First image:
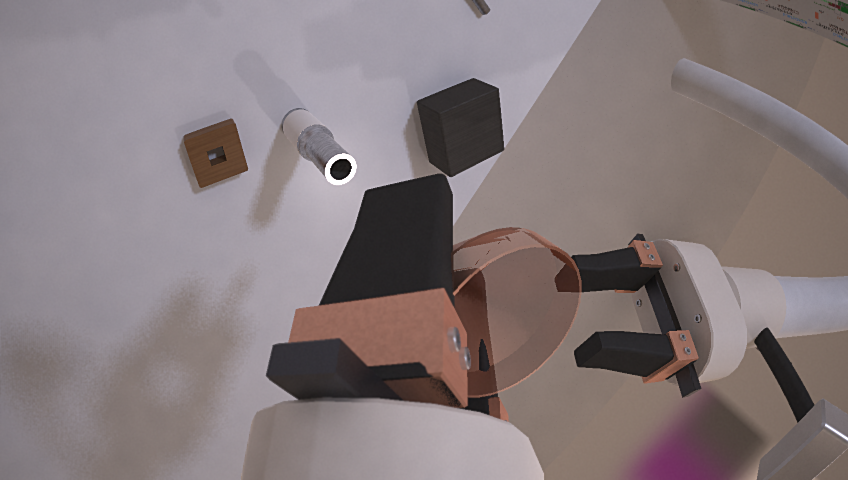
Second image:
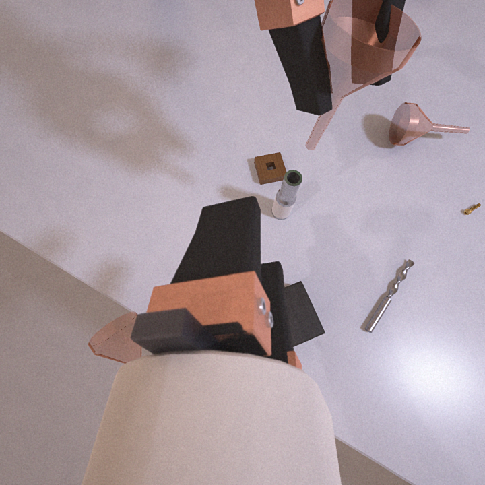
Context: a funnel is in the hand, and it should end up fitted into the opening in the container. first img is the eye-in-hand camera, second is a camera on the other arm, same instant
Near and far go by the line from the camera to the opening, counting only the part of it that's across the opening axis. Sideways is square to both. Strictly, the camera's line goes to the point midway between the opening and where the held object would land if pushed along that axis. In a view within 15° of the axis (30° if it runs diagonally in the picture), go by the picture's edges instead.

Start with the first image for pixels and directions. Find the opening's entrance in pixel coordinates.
[340, 169]

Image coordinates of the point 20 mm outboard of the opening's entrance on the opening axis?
[357, 186]

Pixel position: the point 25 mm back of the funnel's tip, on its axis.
[422, 238]

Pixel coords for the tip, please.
[396, 212]

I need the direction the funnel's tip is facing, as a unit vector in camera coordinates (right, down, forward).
[-0.41, -0.41, 0.82]

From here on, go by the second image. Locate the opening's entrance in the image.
[293, 177]

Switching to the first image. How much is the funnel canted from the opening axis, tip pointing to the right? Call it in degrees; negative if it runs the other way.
0

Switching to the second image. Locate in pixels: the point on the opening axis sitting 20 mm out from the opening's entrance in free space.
[298, 165]

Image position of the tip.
[310, 146]

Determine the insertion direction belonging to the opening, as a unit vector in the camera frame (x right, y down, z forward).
[-0.02, 0.30, 0.95]

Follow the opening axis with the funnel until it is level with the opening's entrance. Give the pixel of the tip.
[296, 181]

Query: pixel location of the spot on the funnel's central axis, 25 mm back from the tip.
[324, 118]

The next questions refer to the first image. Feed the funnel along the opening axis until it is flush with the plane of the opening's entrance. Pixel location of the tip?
[348, 164]

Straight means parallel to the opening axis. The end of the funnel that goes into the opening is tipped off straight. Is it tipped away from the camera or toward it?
away

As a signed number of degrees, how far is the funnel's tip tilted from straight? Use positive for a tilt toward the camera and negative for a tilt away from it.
-12°

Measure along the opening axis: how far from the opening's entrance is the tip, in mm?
50 mm
